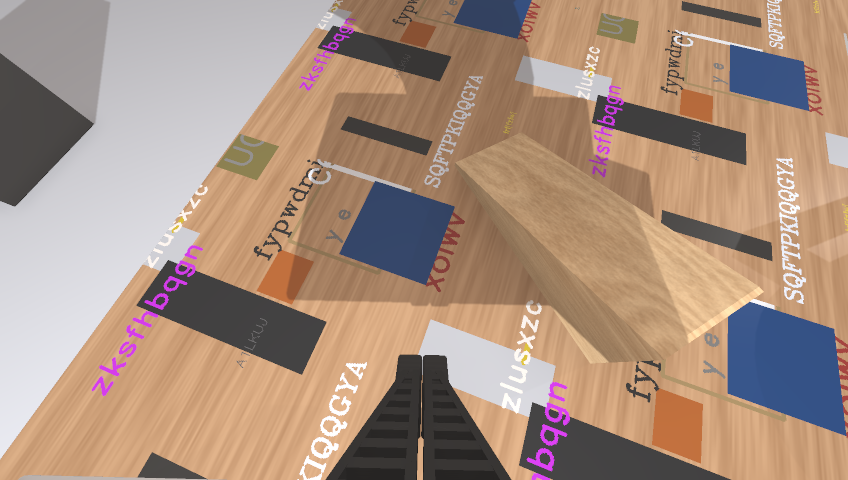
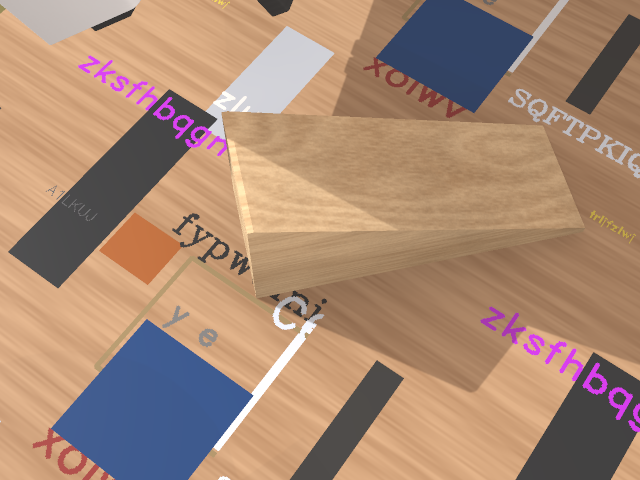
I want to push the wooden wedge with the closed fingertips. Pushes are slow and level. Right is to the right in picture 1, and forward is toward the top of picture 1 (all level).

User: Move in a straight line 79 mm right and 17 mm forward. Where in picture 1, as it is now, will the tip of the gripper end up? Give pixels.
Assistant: [619, 320]

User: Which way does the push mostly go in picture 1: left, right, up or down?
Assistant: right

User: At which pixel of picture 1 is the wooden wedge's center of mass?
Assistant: [586, 250]

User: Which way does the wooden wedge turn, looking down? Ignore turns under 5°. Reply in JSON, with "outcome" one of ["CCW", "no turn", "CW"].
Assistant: {"outcome": "CCW"}

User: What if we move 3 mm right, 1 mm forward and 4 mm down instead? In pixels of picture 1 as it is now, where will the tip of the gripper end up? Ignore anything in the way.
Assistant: [430, 361]
